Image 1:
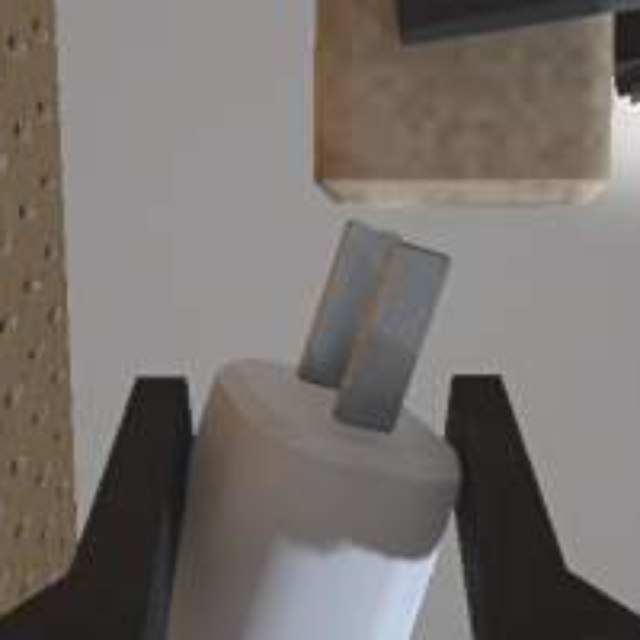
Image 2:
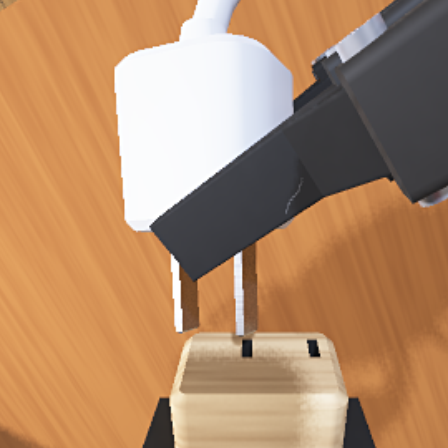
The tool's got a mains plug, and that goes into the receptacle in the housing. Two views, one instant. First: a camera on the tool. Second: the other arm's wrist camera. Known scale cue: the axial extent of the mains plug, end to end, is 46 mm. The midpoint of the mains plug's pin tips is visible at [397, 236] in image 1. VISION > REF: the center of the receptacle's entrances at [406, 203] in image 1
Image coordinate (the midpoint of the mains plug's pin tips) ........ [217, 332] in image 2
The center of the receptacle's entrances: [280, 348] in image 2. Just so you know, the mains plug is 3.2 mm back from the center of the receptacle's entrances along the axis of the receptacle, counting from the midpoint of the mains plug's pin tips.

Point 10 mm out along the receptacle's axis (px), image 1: [406, 313]
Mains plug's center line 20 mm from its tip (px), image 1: [337, 415]
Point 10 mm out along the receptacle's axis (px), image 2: [281, 300]
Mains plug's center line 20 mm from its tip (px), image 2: [212, 223]
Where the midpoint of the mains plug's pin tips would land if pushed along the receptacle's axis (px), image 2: [217, 346]
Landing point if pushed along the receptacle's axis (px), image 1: [397, 205]
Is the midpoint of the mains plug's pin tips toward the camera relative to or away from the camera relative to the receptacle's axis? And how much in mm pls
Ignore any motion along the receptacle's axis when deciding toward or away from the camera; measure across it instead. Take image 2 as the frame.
1 mm away
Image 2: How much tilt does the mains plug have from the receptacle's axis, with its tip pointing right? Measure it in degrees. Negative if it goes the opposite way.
+1
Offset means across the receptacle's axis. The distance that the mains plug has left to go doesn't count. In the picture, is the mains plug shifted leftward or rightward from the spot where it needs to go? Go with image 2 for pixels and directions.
It's shifted leftward.
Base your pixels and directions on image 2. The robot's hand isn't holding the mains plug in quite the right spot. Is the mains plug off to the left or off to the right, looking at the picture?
It's off to the left.
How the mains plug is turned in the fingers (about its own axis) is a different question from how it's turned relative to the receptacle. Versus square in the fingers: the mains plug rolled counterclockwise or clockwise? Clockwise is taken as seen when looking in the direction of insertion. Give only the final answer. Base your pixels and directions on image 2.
Clockwise
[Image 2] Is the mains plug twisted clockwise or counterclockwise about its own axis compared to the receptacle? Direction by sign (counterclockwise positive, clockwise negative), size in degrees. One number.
-23
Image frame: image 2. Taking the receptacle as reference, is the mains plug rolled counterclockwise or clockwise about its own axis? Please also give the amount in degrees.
23° clockwise
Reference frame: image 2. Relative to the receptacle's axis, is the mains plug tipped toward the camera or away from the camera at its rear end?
Away
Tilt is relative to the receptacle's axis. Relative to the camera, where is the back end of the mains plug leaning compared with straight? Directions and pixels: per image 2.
Away from the camera
